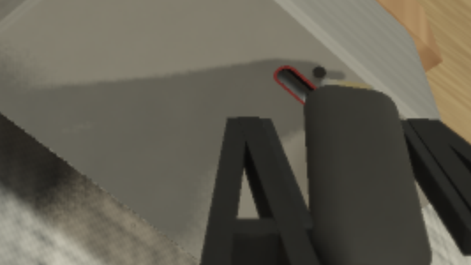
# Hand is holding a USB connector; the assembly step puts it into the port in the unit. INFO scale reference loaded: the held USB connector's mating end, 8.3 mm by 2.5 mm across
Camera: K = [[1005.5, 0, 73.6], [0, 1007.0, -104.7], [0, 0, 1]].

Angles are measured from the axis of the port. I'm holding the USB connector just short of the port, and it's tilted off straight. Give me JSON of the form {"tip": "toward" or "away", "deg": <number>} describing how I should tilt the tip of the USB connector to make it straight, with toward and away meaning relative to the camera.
{"tip": "toward", "deg": 14}
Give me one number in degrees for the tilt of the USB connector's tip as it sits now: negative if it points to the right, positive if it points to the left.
-3°
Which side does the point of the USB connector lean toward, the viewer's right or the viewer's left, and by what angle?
The viewer's right, 3°
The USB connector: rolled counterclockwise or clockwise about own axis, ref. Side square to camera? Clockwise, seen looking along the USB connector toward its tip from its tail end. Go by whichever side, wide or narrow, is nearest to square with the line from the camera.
clockwise
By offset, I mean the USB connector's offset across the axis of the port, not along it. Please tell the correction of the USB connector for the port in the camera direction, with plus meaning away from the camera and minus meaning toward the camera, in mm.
+2.5 mm
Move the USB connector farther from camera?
Yes
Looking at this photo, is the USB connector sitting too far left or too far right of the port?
It's sitting too far right.
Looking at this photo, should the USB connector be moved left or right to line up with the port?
It should be moved left.
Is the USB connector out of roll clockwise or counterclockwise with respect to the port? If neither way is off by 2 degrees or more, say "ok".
counterclockwise
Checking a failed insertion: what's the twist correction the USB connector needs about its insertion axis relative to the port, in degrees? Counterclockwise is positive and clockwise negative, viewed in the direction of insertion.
-42°
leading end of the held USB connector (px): (346, 88)
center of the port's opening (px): (298, 85)
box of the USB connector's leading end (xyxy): [318, 78, 375, 98]
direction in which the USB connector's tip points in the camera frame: [0.19, -0.28, 0.94]
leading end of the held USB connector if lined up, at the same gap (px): (302, 108)
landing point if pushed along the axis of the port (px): (341, 65)
